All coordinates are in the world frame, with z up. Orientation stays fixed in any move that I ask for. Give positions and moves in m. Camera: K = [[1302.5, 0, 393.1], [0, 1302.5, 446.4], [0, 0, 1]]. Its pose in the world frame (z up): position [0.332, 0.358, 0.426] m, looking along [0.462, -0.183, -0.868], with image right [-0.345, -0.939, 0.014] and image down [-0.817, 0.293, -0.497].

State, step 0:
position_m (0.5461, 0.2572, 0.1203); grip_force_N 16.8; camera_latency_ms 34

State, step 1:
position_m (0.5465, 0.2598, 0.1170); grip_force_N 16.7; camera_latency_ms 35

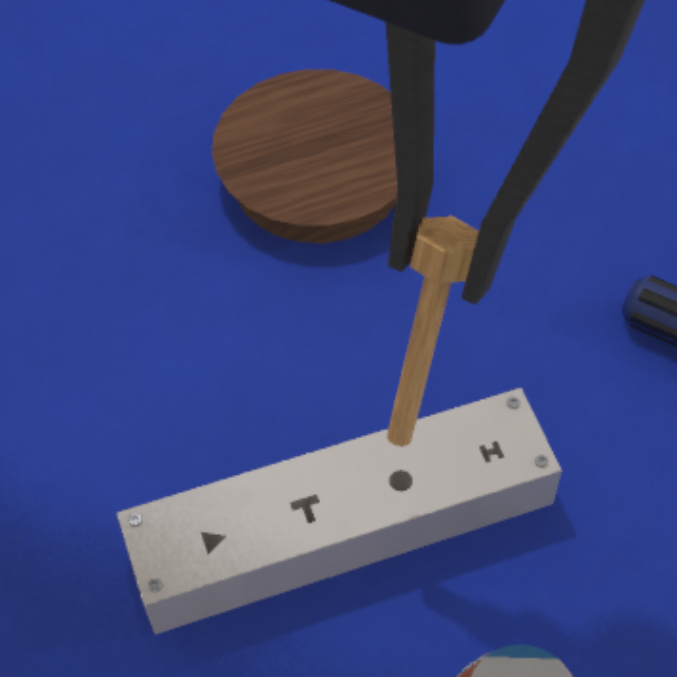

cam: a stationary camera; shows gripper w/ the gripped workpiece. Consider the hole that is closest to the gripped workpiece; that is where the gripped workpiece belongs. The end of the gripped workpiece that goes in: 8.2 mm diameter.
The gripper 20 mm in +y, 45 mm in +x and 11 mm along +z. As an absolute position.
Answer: (0.5915, 0.2798, 0.1280)
